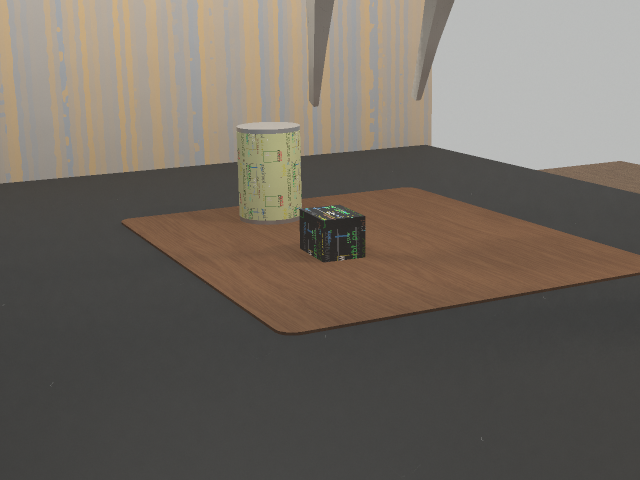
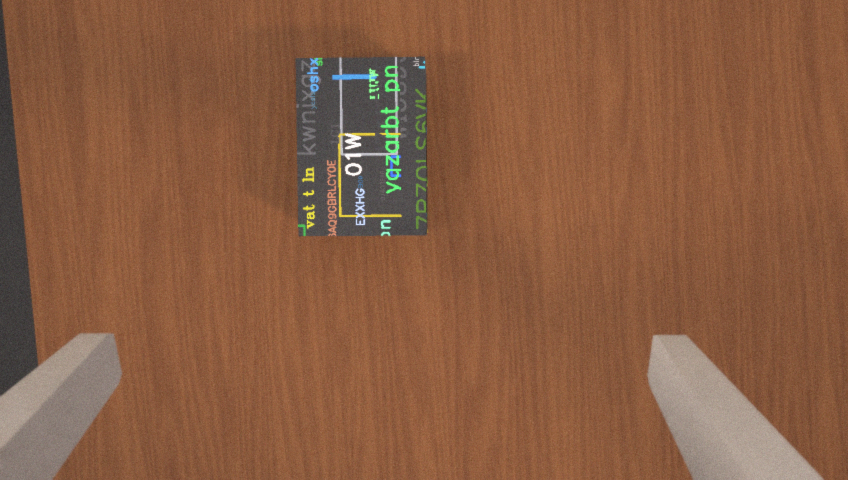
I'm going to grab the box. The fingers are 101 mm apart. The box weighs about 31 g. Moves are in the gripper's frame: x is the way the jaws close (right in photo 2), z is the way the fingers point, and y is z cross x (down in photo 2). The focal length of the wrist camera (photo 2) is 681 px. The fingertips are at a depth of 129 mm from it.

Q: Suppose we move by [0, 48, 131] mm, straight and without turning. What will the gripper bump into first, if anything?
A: Nothing
